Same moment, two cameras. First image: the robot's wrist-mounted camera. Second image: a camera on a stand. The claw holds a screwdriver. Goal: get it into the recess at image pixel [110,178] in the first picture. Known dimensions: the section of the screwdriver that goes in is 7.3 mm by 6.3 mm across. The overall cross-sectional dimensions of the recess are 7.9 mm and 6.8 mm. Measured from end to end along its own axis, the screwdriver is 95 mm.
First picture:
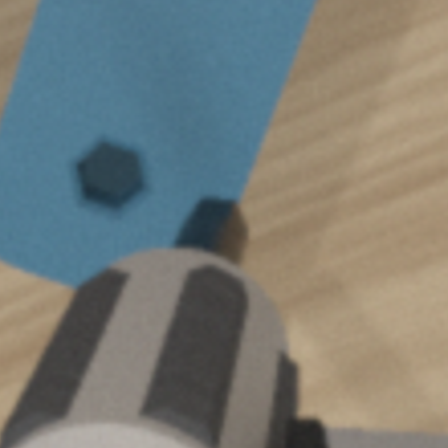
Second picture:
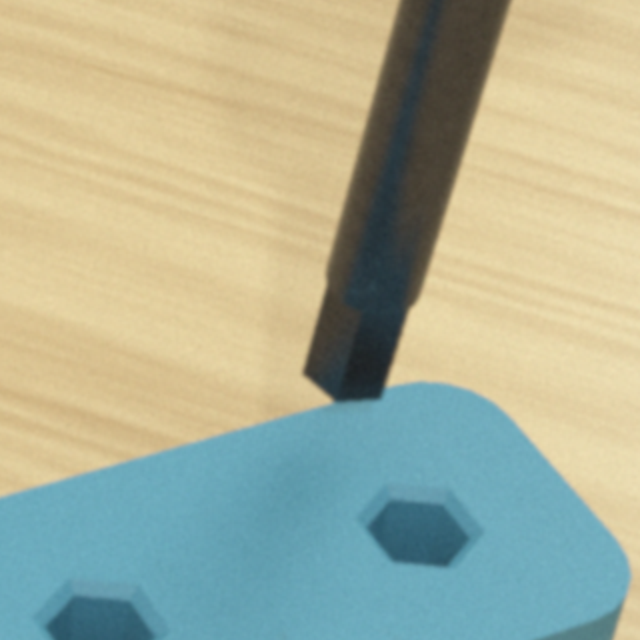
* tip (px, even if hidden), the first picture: [216, 226]
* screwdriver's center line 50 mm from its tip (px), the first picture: [172, 366]
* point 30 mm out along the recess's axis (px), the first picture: [100, 253]
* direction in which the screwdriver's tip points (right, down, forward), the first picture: [0.12, -0.38, 0.92]
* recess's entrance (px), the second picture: [420, 525]
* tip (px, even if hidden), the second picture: [345, 375]
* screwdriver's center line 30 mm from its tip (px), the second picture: [434, 70]
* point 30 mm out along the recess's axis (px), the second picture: [494, 203]
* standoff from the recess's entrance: 4.7 mm
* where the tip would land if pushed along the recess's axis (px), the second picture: [336, 421]
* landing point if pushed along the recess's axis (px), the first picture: [215, 215]

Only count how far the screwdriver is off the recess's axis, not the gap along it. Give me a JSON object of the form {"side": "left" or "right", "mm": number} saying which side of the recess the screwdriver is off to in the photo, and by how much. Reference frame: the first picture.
{"side": "right", "mm": 11.5}

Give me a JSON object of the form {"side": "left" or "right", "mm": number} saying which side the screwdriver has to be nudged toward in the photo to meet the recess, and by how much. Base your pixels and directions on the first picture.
{"side": "left", "mm": 11.5}

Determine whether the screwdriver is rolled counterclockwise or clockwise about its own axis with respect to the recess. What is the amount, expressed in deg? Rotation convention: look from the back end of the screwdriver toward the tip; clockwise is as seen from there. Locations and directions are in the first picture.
counterclockwise, 16°

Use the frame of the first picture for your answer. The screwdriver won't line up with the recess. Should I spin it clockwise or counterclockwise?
Spin it 16° clockwise.

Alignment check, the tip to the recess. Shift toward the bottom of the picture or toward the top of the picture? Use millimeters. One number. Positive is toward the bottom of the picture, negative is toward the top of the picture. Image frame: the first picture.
-4.0

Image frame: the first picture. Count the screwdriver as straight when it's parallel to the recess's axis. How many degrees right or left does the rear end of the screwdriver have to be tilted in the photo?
5° right.

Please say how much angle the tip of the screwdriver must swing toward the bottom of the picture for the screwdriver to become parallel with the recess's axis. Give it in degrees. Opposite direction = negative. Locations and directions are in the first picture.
-1
